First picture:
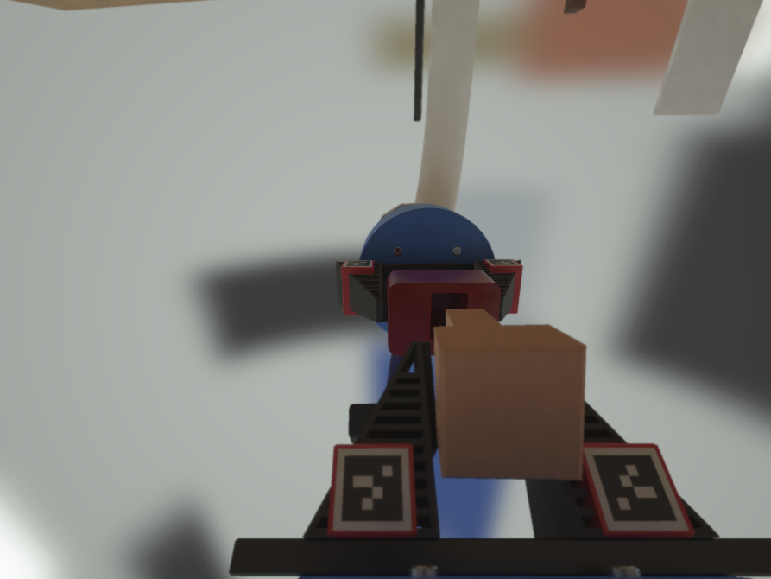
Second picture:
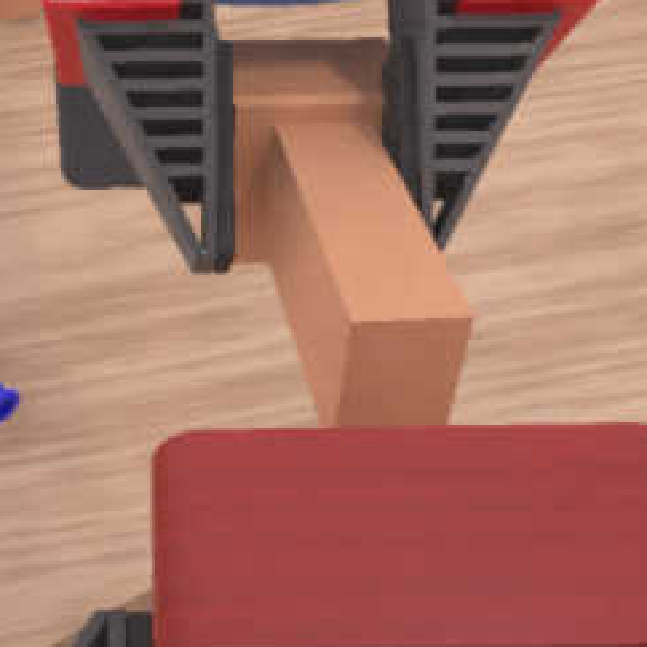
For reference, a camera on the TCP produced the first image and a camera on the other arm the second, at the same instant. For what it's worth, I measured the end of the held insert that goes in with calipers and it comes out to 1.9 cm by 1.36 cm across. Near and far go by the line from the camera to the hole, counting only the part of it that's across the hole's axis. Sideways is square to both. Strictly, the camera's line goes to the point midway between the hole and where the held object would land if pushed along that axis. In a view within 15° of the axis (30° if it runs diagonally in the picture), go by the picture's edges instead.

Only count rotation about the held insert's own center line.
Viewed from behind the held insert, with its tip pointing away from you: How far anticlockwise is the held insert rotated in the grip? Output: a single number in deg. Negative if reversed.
1.8
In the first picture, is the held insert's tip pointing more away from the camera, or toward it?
Away
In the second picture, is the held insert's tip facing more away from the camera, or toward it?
Toward
